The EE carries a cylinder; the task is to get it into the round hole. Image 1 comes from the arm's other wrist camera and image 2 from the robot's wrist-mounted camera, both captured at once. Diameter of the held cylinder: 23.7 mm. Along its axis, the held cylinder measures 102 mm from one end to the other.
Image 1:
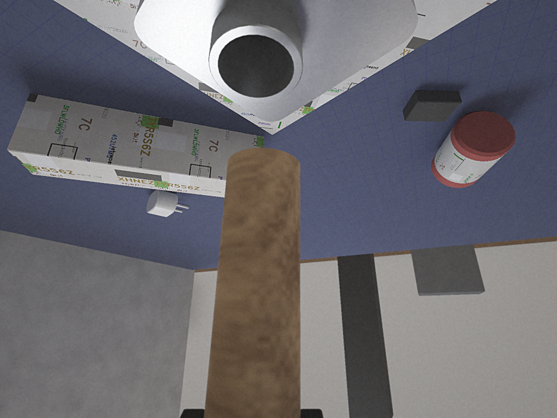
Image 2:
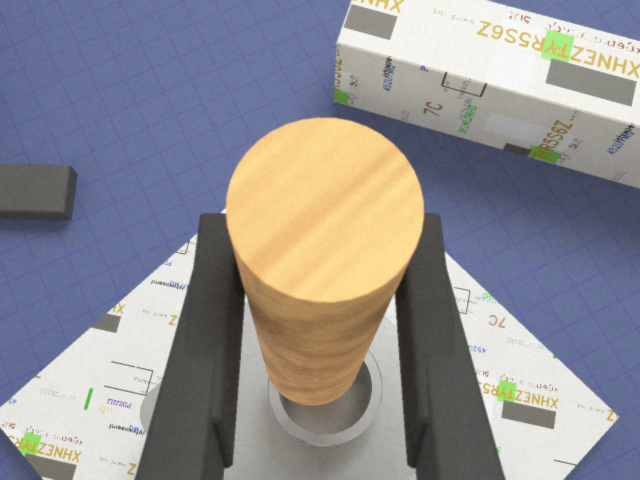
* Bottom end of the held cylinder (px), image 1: (264, 166)
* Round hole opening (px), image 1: (256, 70)
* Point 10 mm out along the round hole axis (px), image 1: (255, 91)
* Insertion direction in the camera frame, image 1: [0.00, -0.93, 0.36]
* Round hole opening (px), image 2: (325, 386)
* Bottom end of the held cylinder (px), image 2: (312, 357)
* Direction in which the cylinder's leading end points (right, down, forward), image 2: [-0.02, 0.33, 0.94]
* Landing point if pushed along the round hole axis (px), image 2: (313, 374)
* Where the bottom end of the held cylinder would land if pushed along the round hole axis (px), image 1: (266, 77)
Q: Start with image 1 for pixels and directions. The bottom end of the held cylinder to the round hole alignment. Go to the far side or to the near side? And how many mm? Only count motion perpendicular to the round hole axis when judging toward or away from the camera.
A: Near side, 3.2 mm
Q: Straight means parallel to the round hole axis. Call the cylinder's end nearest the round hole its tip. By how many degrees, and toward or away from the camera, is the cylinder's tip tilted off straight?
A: 2 degrees, toward the camera.
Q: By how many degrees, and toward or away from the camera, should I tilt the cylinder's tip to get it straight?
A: 2 degrees, away from the camera.
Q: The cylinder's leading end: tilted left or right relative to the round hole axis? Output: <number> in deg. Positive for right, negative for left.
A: +1
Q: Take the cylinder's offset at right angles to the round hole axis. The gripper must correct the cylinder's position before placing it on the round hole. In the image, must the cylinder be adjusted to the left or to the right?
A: To the left
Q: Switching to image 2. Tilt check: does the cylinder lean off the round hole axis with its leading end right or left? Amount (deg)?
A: Left, 1 degree
